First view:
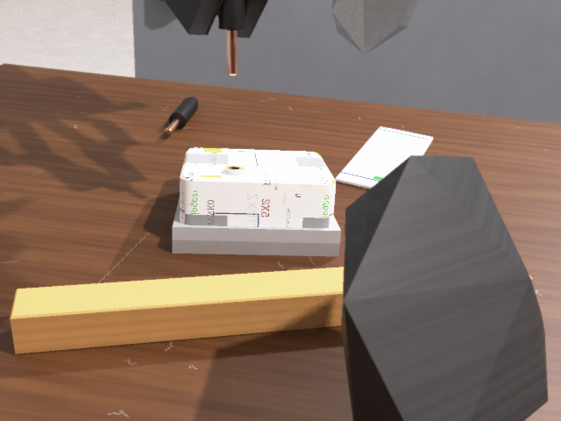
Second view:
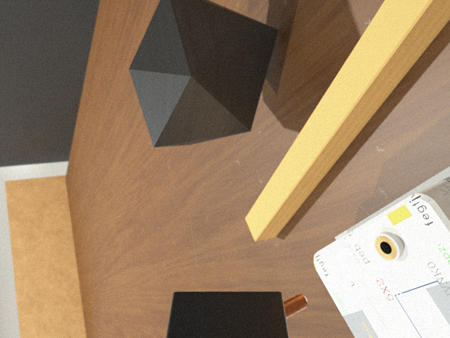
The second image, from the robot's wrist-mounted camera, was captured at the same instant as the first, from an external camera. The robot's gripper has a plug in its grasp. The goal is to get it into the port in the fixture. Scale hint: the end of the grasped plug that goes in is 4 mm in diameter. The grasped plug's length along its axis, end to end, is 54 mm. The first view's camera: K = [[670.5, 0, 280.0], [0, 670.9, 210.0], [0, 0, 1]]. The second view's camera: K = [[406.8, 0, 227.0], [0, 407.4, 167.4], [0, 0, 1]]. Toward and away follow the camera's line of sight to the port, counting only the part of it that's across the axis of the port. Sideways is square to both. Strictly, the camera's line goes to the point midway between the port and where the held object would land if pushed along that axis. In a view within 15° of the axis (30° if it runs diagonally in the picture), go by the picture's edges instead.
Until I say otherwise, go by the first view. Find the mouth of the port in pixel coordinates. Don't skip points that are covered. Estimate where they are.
[234, 168]
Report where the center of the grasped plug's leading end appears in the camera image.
[232, 75]
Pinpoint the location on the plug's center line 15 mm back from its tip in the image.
[231, 36]
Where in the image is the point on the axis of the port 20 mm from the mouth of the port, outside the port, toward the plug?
[236, 120]
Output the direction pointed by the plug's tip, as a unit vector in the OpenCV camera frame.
[-0.01, 0.94, 0.34]
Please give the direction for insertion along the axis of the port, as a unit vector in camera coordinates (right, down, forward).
[-0.05, 0.95, 0.30]
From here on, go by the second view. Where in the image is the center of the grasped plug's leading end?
[303, 300]
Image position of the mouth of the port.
[385, 247]
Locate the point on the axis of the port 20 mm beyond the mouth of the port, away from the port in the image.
[343, 272]
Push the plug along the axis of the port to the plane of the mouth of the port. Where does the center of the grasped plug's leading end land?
[391, 248]
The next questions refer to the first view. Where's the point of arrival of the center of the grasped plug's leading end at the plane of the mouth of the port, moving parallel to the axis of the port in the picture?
[229, 167]
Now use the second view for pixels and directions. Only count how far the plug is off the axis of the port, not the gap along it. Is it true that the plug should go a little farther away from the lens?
Yes
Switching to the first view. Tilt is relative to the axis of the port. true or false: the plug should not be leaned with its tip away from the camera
true
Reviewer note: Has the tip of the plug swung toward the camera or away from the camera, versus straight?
The tip has swung 2° away from the camera.
